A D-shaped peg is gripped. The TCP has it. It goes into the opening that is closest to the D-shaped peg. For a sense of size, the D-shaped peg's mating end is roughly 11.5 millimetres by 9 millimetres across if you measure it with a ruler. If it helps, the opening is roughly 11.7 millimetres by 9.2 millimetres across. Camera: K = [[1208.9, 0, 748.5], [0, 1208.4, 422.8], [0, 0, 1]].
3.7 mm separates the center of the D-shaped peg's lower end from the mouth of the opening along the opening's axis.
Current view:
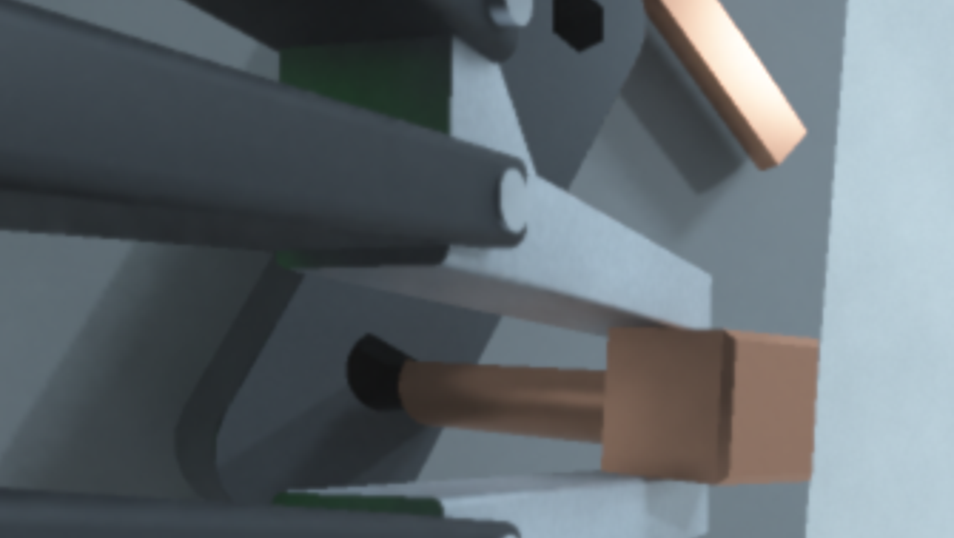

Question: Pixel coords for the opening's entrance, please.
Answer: (387, 370)

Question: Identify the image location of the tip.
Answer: (434, 385)

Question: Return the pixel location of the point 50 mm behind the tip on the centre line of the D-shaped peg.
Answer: (696, 403)

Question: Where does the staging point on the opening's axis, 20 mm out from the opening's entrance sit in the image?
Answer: (444, 372)

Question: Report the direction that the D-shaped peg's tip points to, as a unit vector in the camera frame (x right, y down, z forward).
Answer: [-0.76, -0.06, 0.65]

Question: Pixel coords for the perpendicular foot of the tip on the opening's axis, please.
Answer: (397, 370)

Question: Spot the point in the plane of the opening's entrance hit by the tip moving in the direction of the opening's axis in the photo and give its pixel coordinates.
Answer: (424, 384)

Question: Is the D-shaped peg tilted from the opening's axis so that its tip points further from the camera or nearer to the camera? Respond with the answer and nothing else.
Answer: Nearer

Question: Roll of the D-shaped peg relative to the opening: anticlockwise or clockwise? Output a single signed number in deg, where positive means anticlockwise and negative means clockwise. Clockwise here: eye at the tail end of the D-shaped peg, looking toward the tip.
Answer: 26.7

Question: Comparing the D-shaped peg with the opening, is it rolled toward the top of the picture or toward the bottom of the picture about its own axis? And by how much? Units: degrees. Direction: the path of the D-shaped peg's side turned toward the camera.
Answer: Down, 26.7 degrees

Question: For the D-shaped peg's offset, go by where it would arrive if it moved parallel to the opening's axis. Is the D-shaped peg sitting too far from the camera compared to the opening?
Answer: Yes

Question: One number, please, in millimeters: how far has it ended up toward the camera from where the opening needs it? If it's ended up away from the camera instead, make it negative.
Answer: -5.4 mm

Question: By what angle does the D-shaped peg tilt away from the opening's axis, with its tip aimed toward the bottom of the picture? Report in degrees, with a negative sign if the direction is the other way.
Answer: -0.7
